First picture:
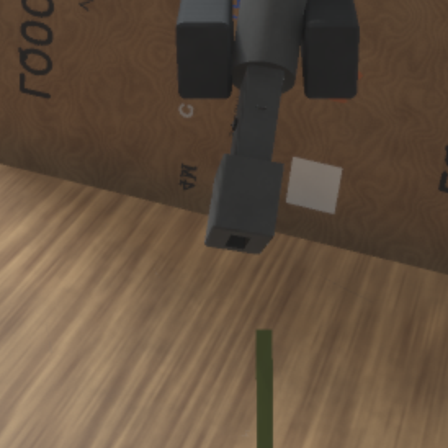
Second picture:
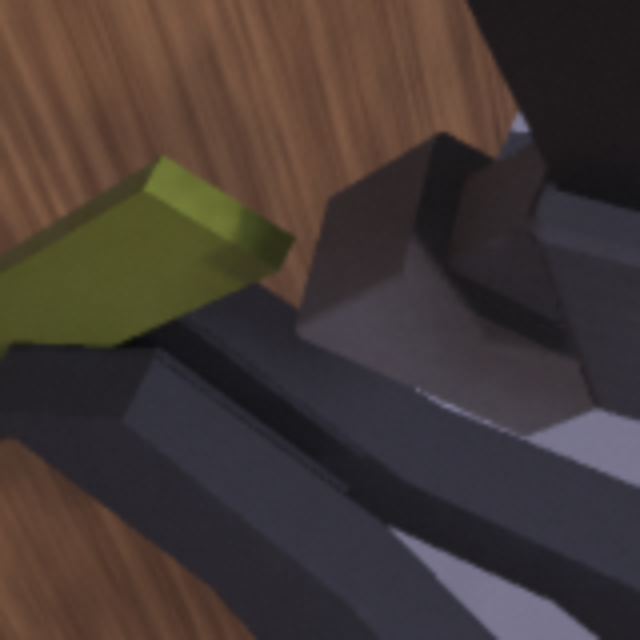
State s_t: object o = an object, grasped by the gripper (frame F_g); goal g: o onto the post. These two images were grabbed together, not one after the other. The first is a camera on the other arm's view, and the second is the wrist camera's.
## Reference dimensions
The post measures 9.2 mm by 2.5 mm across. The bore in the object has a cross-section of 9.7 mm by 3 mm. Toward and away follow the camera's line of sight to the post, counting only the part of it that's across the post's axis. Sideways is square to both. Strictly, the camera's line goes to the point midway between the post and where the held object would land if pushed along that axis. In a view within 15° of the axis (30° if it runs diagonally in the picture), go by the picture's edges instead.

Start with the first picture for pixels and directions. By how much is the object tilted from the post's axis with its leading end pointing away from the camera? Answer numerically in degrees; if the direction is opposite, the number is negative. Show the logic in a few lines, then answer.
Leading end at [237, 242]
30 mm back along its center line: [265, 56]
If it were straight, that would be at [238, 57]
The difference has a component of 2.9 px closer to the camera
At about 2.52 px/mm, that's 2.9 / 2.52 = 1.2 mm
Its back end leans asin(1.2 / 30) = 2° that way, so its leading end points farther from the camera
=> 2
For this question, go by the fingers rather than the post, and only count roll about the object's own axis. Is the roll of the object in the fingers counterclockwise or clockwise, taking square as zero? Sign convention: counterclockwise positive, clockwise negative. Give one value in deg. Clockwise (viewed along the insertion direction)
8
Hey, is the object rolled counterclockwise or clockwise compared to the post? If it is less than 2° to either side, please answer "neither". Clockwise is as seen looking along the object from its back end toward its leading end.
Counterclockwise
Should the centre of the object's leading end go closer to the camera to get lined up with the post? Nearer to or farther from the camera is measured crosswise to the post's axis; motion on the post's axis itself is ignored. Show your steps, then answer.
The first picture: leading end at [237, 242], post at [264, 334]
The second picture: leading end at [430, 320], post at [221, 214]
Let g be the gap along the axis, d the offset away from the first picture's camera, and s the offset to the right in the first picture
s ≈ -4.1 mm
In the first picture it looks 13.7 mm out along the axis: 0.99 g - 0.15 d = 13.7
In the second picture it looks 10.6 mm across the axis (down is positive): -0.85 d - 0.52 s = 10.6
Solving: g = 12.3 mm, d = -10.0 mm
=> No
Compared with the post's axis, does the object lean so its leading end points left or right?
Left
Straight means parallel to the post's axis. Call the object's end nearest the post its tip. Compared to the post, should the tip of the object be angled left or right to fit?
Right.
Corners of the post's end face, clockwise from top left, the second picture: [162, 155], [296, 237], [279, 271], [143, 189]
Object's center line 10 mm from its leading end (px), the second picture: [531, 271]
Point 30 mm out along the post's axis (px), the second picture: [460, 88]
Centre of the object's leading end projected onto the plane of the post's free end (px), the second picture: [336, 353]
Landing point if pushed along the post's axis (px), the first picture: [237, 324]
